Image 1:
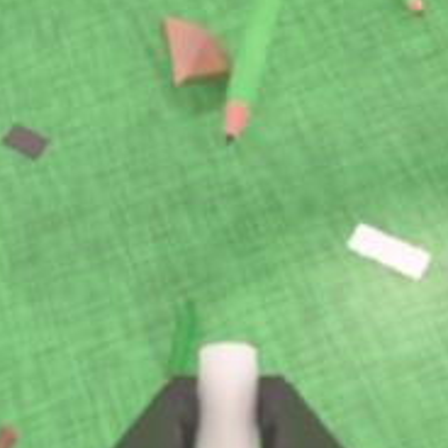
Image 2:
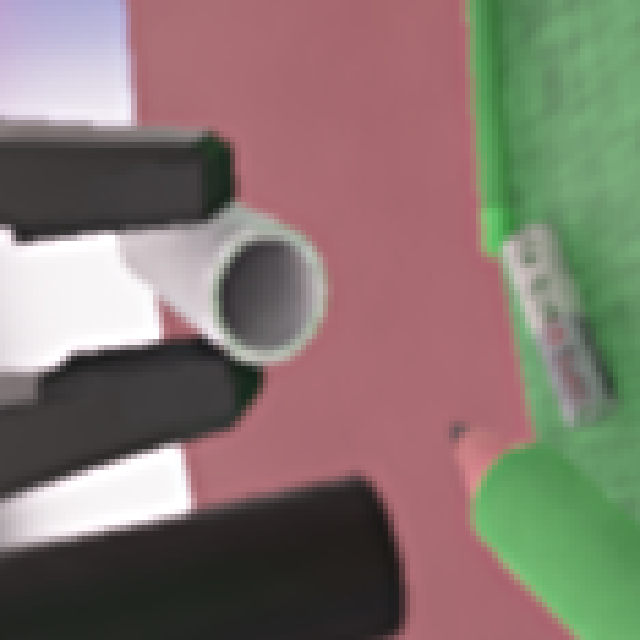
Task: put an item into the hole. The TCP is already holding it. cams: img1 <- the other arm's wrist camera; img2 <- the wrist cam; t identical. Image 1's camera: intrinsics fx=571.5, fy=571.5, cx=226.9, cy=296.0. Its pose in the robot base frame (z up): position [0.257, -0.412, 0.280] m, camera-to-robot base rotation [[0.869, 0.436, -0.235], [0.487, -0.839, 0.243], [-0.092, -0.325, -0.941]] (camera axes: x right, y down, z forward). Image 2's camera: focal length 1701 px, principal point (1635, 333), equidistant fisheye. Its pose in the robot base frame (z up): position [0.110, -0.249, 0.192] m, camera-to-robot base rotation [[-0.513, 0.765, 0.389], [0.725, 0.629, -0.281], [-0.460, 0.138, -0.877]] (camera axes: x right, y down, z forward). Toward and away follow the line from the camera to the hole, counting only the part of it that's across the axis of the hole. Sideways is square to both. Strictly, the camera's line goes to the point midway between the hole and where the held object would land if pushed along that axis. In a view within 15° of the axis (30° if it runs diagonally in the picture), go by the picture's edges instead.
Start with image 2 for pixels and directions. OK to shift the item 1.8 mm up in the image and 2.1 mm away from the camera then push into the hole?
No. Swing the item's rear end 9 degrees up in the image and 9 degrees towards the camera, pivoting on its leading end. Then make that move, and push it straight in.
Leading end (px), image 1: (227, 144)
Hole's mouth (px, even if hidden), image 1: (227, 350)
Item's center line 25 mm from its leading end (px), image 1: (246, 74)
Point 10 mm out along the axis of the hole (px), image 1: (227, 312)
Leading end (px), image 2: (454, 428)
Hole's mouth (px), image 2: (267, 294)
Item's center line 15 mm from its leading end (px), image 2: (546, 520)
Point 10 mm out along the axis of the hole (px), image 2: (295, 311)
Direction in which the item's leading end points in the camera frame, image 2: [-0.85, -0.38, 0.35]
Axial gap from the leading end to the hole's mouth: 58.8 mm
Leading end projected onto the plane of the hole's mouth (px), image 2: (244, 300)
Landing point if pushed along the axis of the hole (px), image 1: (227, 347)

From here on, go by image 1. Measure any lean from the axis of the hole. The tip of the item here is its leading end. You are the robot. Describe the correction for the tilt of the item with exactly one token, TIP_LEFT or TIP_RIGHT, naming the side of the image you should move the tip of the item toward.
TIP_RIGHT
